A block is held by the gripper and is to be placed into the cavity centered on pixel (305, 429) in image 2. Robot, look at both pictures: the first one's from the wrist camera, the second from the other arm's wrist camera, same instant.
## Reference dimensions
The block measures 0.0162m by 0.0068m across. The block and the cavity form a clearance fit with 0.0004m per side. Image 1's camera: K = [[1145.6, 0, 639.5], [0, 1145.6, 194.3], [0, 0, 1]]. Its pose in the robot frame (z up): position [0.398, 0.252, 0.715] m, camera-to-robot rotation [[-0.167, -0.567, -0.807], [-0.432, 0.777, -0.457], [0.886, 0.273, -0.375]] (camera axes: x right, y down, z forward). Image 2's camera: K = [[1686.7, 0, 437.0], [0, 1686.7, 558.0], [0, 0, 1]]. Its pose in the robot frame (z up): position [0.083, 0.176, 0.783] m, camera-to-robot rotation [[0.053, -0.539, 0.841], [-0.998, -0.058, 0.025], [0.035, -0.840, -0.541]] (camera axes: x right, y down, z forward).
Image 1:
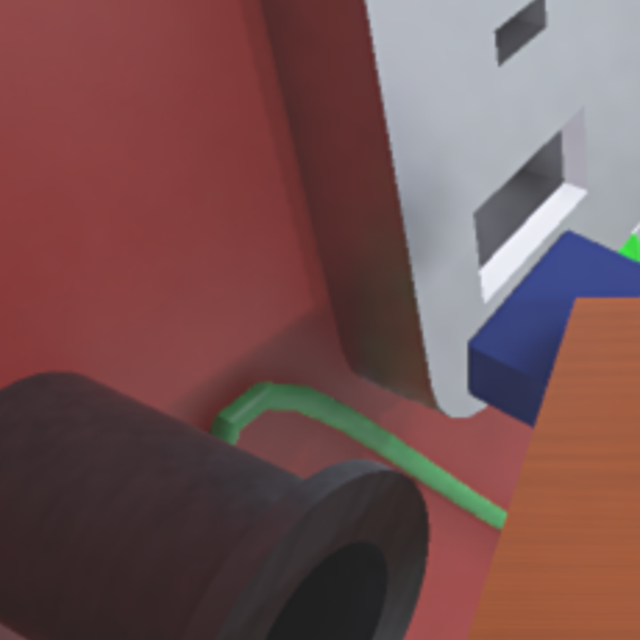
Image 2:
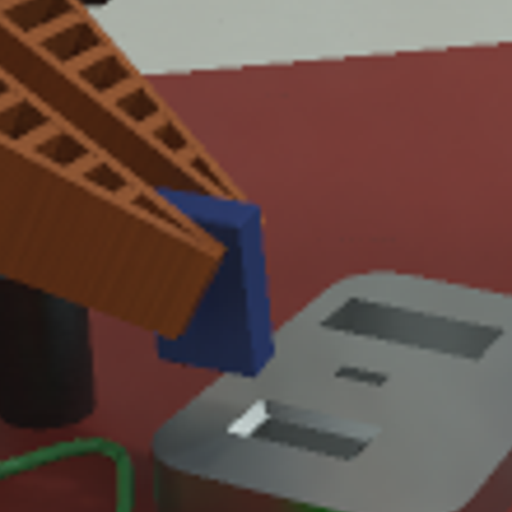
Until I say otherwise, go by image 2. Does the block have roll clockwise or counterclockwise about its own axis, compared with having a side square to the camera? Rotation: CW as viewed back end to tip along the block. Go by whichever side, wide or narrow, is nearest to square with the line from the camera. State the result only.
clockwise
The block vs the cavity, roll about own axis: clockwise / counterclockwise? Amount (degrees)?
counterclockwise, 3 degrees
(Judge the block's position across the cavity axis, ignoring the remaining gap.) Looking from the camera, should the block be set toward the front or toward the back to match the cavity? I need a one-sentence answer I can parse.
It should be set toward the front.
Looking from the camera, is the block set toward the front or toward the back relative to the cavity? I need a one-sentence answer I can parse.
It is set toward the back.
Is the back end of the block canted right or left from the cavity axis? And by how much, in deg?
left, 4 degrees
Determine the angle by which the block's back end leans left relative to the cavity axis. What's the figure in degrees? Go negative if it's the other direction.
4
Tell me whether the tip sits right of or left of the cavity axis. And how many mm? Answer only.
left, 13 mm
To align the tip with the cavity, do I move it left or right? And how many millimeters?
right, 13 mm
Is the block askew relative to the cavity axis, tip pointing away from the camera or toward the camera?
away
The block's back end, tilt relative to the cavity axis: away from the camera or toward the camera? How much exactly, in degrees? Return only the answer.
toward, 7 degrees
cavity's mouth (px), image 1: (535, 201)
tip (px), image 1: (515, 307)
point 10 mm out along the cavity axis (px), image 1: (621, 229)
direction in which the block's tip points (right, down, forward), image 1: [-0.88, -0.39, 0.28]
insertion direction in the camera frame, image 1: [-0.89, -0.27, 0.37]
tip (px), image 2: (216, 358)
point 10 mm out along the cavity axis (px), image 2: (305, 369)
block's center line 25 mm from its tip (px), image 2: (197, 211)
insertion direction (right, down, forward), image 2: [-0.03, 0.84, 0.54]
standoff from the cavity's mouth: 8 mm
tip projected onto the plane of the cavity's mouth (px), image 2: (218, 403)
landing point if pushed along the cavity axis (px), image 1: (445, 281)
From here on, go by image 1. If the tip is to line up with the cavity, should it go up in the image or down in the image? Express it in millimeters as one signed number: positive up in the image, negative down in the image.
10
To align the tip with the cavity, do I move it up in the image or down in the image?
up
